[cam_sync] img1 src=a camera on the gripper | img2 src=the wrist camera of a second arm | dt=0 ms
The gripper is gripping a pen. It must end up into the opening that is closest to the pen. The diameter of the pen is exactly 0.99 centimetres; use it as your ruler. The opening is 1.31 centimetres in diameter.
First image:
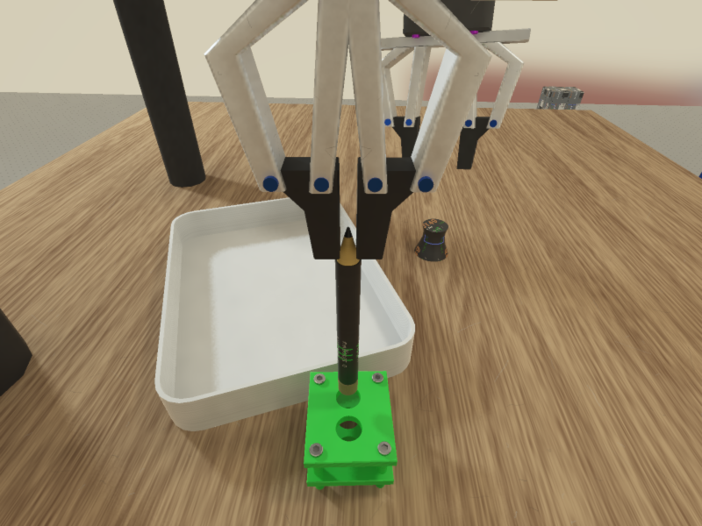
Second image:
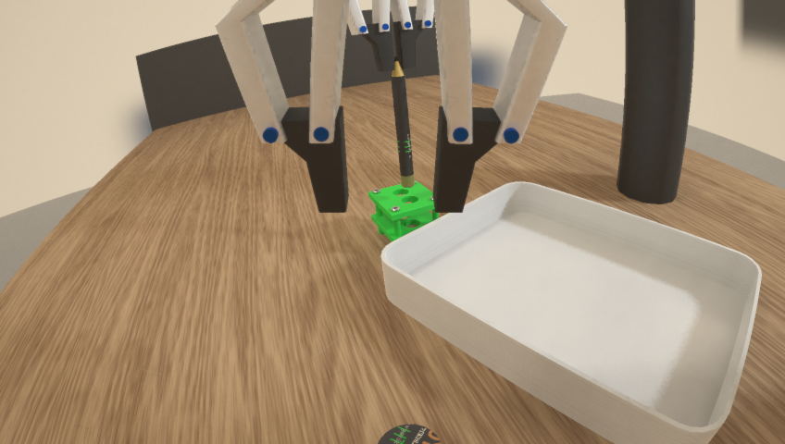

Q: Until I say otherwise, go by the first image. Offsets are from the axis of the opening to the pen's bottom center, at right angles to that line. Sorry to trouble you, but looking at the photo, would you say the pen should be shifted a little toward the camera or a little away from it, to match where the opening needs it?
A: away

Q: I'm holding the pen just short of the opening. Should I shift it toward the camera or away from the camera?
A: I should shift it away from the camera.

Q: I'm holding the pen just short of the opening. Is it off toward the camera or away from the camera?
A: It's off toward the camera.
